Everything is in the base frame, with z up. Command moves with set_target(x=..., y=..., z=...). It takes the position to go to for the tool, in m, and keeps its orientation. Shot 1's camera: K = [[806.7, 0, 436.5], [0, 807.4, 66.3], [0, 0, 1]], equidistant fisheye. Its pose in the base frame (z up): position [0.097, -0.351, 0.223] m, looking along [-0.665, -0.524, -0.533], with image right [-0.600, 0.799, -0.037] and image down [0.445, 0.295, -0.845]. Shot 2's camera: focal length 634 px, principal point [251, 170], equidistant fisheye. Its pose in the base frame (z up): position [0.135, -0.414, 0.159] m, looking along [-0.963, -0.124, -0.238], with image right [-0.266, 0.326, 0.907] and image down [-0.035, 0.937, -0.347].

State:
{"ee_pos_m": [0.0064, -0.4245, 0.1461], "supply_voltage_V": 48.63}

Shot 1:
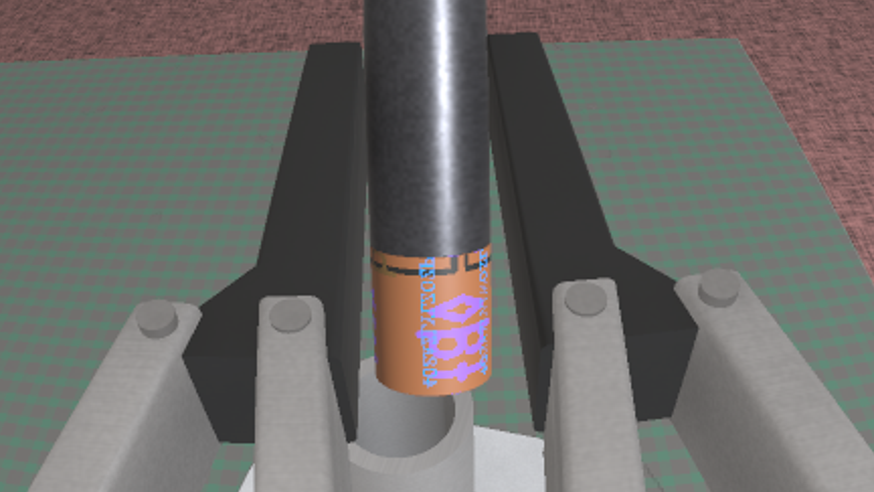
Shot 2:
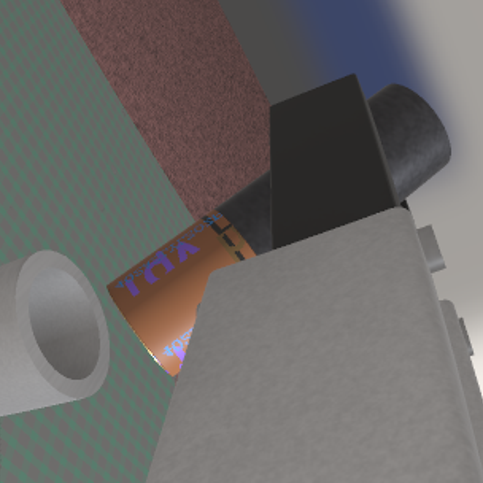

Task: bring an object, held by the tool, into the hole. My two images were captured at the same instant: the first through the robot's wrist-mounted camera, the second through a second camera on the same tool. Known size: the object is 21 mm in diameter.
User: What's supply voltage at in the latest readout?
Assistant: 48.63 V

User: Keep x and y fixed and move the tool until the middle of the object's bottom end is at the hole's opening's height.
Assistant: set_target(x=0.0064, y=-0.4245, z=0.1344)

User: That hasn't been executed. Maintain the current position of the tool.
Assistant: set_target(x=0.0064, y=-0.4245, z=0.1461)
